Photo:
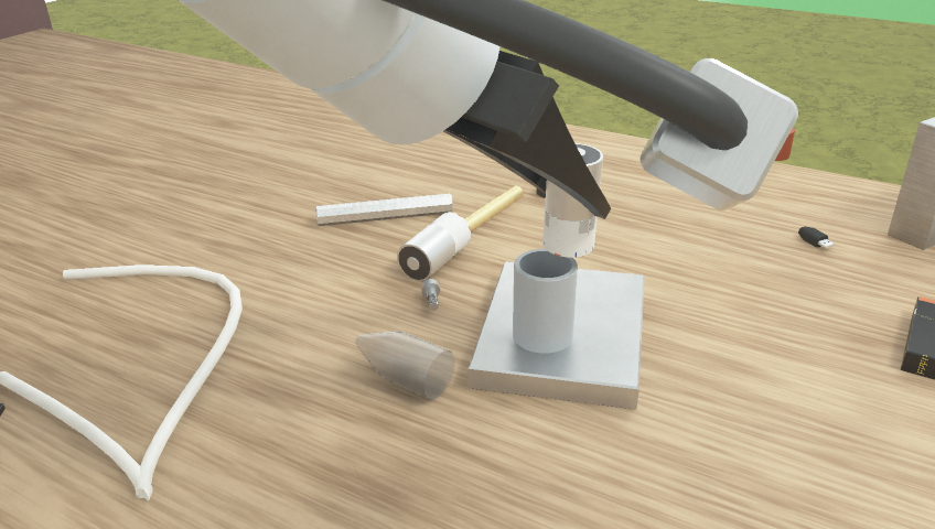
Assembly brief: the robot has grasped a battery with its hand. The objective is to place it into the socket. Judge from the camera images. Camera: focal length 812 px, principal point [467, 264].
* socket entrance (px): [545, 264]
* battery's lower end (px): [568, 244]
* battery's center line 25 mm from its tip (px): [571, 200]
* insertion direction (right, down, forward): [0.01, 0.86, 0.51]
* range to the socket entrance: 41.6 cm
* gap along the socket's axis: 9.4 mm
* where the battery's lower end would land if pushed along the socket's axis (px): [567, 260]
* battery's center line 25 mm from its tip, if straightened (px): [570, 200]

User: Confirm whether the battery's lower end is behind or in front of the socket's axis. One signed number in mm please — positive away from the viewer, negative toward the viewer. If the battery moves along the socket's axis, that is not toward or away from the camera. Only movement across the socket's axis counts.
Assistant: 4.4

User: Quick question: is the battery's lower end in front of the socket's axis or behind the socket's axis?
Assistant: behind

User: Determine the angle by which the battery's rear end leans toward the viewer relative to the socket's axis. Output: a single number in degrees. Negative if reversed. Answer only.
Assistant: 1

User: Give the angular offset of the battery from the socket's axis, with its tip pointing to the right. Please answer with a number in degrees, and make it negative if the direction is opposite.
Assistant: -1
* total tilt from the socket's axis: 1°
